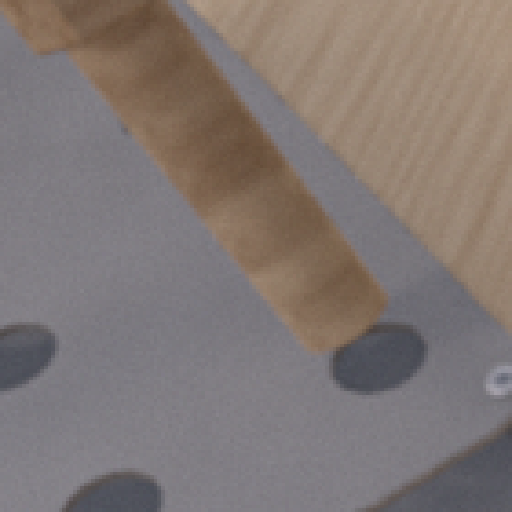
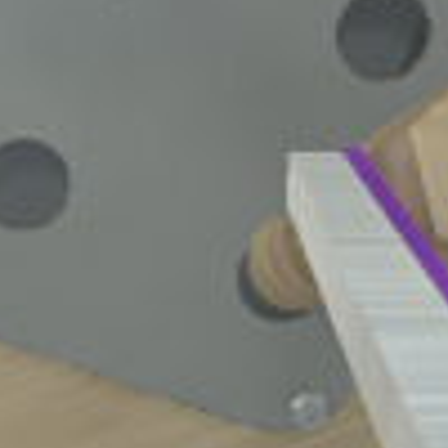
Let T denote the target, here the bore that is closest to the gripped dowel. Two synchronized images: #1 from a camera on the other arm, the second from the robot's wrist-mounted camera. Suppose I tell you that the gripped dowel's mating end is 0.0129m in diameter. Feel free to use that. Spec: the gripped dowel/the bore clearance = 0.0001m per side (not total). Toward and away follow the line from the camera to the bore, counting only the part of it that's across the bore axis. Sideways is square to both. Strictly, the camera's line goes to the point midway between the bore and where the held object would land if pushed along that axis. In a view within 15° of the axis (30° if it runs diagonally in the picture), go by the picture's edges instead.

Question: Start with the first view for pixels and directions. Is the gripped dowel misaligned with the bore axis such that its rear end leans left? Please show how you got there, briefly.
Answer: Tip at (346, 320)
30 mm back along its center line: (200, 132)
If it were straight, that would be at (261, 142)
The difference has a component of 52.9 px left
At about 8.68 px/mm, that's 52.9 / 8.68 = 6.1 mm
Its rear end leans asin(6.1 / 30) = 12° that way, so its tip points right
Answer: yes
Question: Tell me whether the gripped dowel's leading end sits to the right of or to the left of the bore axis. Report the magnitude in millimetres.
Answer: left, 1.8 mm
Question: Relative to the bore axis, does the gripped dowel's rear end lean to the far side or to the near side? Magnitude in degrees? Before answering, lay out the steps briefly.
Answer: If it were straight, the gripped dowel would be seen about 49° from end-on
It's seen about 68° from end-on
Its rear end leans 68 - 49 = 19° to the far side, so its tip points to the near side
Answer: far side, 19 degrees
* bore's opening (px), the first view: (378, 357)
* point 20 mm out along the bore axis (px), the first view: (328, 248)
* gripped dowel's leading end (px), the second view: (295, 262)
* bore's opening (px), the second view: (284, 277)
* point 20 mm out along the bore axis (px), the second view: (322, 323)
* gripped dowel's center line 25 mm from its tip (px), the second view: (344, 241)
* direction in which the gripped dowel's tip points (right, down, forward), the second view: [0.00, 0.22, 0.98]
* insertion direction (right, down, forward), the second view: [-0.02, -0.16, 0.99]
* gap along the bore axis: 5.3 mm
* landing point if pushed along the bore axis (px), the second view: (286, 251)
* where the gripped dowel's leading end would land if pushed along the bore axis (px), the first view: (359, 348)
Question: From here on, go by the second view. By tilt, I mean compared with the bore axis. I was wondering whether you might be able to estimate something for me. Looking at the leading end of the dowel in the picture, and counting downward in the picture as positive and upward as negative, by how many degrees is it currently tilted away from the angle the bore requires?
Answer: +22°
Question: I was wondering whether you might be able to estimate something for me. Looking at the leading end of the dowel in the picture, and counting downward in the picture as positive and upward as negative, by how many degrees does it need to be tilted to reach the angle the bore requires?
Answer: -22°
